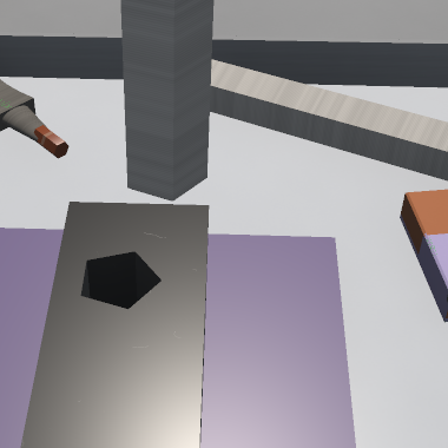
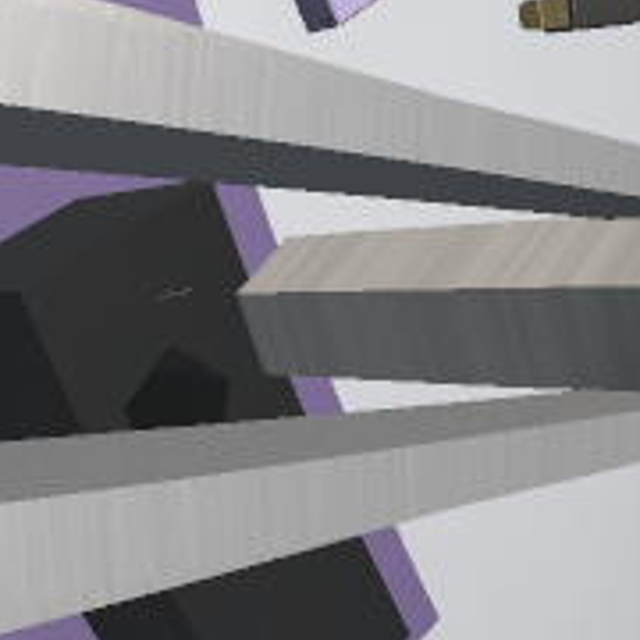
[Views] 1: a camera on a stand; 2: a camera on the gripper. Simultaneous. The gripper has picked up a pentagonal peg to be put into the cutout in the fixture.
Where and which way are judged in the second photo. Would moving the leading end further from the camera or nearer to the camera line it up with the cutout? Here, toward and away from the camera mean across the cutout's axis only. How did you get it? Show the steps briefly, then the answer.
The second photo: leading end at [287, 309], cutout at [181, 415]
The first photo: leading end at [165, 178], cutout at [118, 278]
Let g be the gap along the axis, d the offset away from the second photo's camera, and s the offset downward in the second photo
s ≈ -15.0 mm
In the second photo it looks 12.3 mm out along the axis: 0.54 g + 0.84 d + 0.07 s = 12.3
In the first photo it looks 21.7 mm out along the axis: 0.71 g - 0.45 d - 0.53 s = 21.7
Solving: g = 20.9 mm, d = 2.4 mm
Answer: nearer
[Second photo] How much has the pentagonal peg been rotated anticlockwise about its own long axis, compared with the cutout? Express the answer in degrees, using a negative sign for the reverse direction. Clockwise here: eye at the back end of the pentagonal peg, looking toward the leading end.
-4
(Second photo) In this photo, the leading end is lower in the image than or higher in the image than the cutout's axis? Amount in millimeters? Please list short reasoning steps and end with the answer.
Leading end at [287, 309], cutout at [181, 415]
Gap along the axis ≈ 20.7 mm
Pushed straight in, it lands at [201, 309]
Its miss has a component of 107.3 px toward the top of the picture
Scale that way ≈ 7.15 px/mm
Offset = 107.3 / 7.15 = 15.0 mm
Answer: 15.0 mm higher
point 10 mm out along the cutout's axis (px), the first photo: [116, 247]
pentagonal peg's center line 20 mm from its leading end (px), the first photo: [164, 102]
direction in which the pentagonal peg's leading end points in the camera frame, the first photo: [0.05, 0.71, 0.70]
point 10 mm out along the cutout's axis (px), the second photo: [220, 420]
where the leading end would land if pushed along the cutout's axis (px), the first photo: [165, 247]
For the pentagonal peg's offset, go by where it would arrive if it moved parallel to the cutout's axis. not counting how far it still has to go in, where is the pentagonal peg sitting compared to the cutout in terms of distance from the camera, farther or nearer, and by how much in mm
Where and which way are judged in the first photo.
farther, 10.2 mm
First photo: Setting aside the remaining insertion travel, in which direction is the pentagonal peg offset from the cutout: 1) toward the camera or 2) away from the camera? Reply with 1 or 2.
2
